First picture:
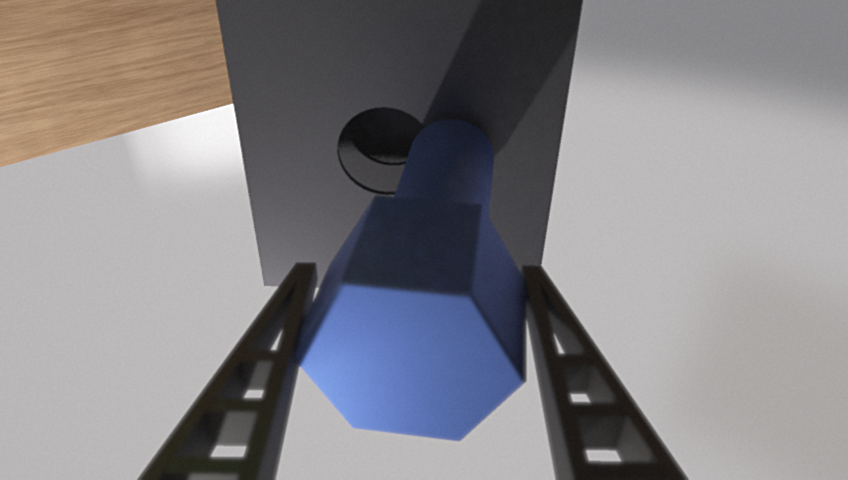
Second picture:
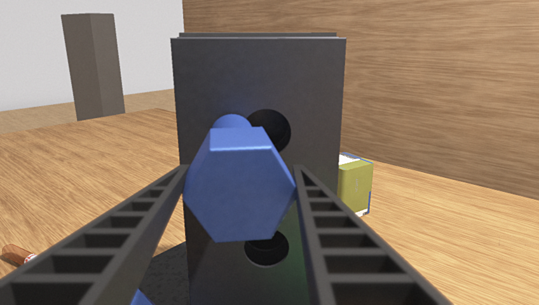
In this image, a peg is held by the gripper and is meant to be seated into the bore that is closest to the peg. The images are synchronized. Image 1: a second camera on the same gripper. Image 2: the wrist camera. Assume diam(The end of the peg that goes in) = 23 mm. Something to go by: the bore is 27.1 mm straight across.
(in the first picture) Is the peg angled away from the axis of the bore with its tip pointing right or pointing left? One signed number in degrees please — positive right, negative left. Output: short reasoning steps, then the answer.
Tip at (451, 158)
50 mm back along its center line: (427, 267)
If it were straight, that would be at (451, 269)
The difference has a component of 23.6 px left
At about 4.83 px/mm, that's 23.6 / 4.83 = 4.9 mm
Its back end leans asin(4.9 / 50) = 6° that way, so its tip points right
So: 6
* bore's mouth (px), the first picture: (385, 153)
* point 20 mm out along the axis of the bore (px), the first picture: (378, 189)
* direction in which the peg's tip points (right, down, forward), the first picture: [0.14, -0.56, 0.82]
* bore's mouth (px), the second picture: (266, 133)
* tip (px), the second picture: (232, 135)
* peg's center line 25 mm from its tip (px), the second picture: (234, 149)
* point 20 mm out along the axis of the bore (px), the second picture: (267, 144)
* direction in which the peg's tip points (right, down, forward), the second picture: [-0.14, -0.31, 0.94]
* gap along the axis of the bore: 2.3 mm
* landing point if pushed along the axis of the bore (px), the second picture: (232, 134)
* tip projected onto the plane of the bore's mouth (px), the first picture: (451, 154)
